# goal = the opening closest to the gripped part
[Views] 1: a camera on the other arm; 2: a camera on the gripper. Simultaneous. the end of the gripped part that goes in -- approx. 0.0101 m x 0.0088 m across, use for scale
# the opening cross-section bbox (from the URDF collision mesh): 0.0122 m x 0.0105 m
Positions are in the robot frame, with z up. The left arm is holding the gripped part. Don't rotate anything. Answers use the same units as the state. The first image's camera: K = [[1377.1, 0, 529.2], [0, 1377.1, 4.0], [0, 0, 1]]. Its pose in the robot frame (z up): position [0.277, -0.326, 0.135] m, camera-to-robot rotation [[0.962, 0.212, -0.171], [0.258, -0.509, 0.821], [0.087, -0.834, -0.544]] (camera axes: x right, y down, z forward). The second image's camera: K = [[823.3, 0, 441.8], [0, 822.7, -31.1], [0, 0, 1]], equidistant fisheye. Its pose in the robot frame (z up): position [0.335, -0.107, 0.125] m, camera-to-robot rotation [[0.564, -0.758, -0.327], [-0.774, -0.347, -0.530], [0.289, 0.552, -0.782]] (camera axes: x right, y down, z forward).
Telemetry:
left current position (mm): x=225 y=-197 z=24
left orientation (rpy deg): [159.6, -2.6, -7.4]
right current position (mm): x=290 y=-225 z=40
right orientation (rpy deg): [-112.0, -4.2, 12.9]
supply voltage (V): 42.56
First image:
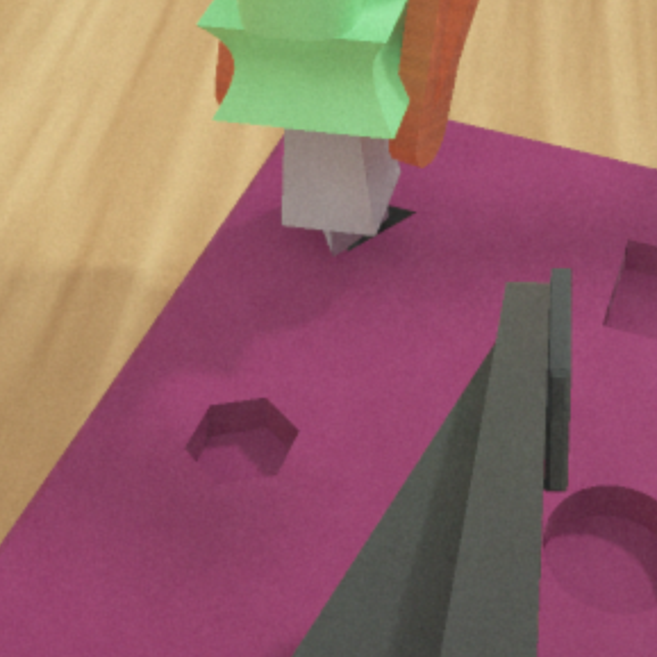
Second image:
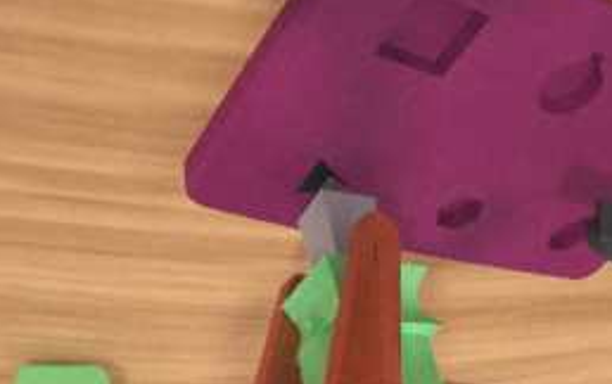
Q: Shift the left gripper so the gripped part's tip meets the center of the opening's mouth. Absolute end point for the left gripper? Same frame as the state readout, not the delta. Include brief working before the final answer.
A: Now at x=225 y=-197 z=24
Move by x=2 y=4 z=-1
x: 225 + 2 = 227
y: -197 + 4 = -193
z: 24 - 1 = 23
Answer: x=227 y=-193 z=23
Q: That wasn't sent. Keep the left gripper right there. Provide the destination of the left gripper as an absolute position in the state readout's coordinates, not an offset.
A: x=225 y=-197 z=24
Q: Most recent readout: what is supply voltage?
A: 42.56 V
